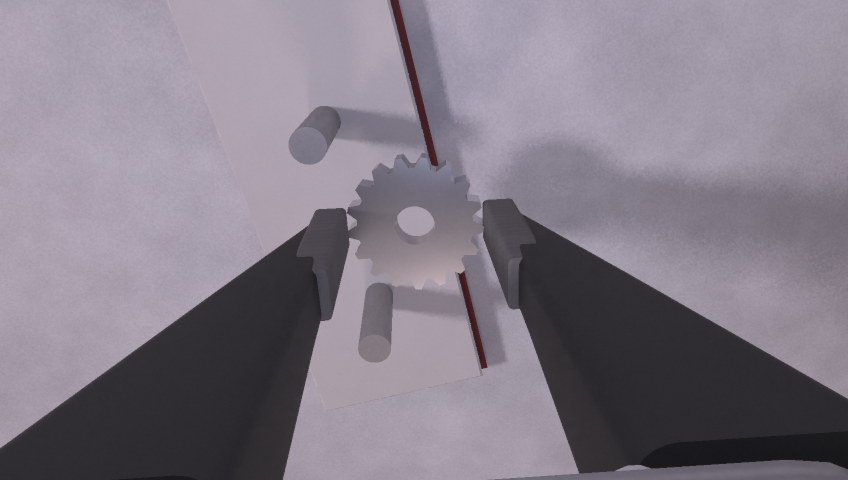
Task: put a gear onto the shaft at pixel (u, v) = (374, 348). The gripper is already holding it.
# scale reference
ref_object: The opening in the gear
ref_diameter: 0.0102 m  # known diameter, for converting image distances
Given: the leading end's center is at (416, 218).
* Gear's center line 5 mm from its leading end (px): (415, 223)
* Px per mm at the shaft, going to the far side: 2.9
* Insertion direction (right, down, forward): [-0.04, -0.37, 0.93]
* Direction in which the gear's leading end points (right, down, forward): [0.03, -0.30, 0.95]
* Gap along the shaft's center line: 2 mm
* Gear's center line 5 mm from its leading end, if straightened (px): (416, 224)
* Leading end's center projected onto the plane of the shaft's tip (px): (416, 215)
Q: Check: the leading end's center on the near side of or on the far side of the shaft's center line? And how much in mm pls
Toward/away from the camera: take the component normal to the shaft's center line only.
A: 43 mm to the near side
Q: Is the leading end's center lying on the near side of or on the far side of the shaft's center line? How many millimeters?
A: 43 mm to the near side
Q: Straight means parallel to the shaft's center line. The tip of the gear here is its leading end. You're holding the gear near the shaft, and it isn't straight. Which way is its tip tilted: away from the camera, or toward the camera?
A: away
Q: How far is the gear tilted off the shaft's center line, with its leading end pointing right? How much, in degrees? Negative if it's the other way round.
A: 4.5
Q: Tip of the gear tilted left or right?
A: Right
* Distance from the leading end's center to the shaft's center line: 44 mm
